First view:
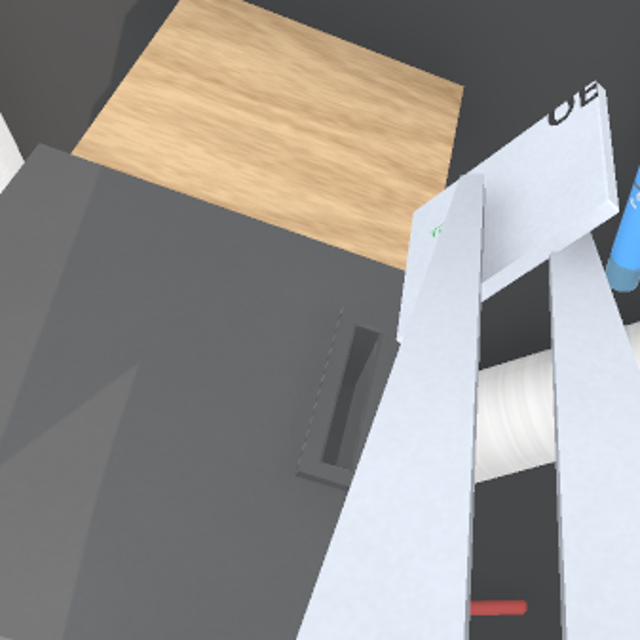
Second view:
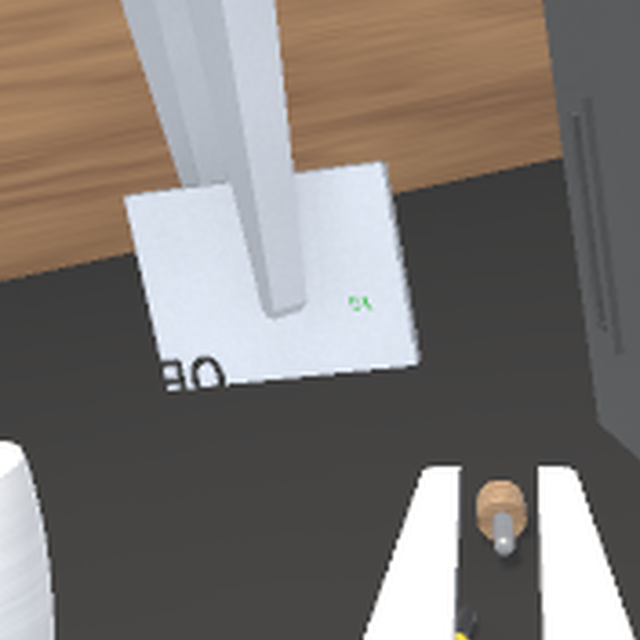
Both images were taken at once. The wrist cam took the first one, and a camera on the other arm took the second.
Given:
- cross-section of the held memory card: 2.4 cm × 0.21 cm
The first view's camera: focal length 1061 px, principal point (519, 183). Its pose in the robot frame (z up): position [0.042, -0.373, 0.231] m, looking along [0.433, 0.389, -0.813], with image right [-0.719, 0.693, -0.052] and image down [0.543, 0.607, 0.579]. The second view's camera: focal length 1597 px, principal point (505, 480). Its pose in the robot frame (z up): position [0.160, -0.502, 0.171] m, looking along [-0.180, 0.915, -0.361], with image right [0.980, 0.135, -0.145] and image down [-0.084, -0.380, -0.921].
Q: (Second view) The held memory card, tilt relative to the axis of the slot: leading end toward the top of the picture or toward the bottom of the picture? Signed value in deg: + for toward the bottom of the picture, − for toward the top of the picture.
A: 5
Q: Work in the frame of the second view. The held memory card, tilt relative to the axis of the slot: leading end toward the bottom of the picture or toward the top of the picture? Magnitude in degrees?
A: 5 degrees down
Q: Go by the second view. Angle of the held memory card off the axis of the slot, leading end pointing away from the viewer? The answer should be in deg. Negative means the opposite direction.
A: -25
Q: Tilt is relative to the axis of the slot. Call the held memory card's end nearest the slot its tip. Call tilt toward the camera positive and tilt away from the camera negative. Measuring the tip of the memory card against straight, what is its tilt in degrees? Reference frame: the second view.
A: +25°
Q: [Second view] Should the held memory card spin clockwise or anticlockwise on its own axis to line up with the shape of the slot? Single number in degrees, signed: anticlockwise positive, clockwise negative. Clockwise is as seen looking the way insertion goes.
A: -3
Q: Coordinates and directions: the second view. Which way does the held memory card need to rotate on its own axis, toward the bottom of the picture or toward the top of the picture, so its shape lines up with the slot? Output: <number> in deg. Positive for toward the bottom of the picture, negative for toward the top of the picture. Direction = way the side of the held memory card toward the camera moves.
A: 3
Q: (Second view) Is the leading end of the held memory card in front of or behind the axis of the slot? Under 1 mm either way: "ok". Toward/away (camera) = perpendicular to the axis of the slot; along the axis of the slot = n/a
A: ok
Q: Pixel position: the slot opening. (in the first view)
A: (353, 391)
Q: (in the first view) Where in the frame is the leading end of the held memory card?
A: (410, 277)
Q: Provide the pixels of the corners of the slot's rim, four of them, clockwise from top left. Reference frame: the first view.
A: (357, 323), (381, 331), (349, 468), (322, 460)
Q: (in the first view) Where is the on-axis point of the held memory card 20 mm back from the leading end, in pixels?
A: (528, 195)
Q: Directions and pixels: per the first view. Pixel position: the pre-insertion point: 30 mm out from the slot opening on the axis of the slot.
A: (427, 237)
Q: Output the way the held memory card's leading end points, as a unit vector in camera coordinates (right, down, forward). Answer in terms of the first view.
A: [-0.75, 0.53, 0.40]
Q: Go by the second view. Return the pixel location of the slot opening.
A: (587, 224)
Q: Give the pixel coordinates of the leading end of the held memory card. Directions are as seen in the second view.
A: (401, 264)
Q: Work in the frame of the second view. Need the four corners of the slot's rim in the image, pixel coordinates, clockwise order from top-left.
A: (568, 115), (578, 118), (605, 330), (596, 323)
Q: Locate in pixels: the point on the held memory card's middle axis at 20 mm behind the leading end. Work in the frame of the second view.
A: (241, 282)
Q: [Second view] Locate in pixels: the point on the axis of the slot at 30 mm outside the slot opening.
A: (342, 274)
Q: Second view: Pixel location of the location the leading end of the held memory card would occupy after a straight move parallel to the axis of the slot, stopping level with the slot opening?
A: (587, 225)
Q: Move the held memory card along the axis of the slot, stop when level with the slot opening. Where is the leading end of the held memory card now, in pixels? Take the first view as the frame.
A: (355, 390)
